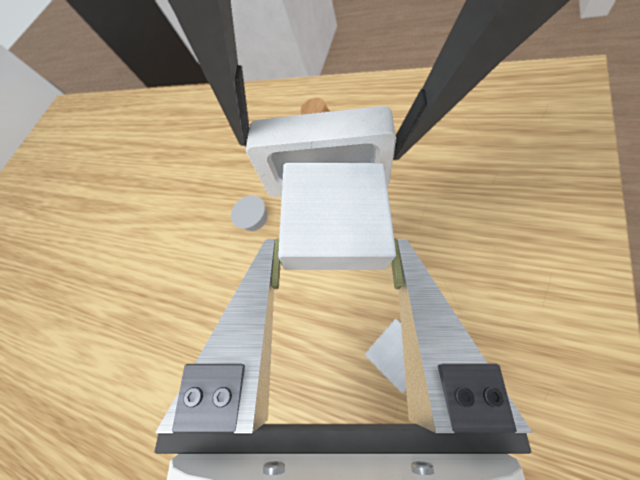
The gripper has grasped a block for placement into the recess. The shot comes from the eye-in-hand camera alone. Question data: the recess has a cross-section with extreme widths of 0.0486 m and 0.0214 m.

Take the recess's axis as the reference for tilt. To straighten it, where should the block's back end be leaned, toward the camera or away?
It should be leaned toward the camera.
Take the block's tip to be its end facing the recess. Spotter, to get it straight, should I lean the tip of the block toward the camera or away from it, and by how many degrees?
Away from the camera, 2°
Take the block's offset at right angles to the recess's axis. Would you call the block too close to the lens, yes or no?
Yes
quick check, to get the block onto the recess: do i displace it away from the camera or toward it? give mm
away from the camera, 2.3 mm
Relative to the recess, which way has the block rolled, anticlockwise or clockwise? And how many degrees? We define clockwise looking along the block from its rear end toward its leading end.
Clockwise, 9°
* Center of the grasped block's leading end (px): (333, 174)
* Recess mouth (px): (324, 166)
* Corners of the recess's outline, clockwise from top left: (268, 155), (376, 145), (374, 176), (280, 184)
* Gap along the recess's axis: 6.6 mm
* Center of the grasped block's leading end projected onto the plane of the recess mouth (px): (333, 163)
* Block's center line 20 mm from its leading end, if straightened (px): (333, 211)
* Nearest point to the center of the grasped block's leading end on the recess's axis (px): (324, 177)
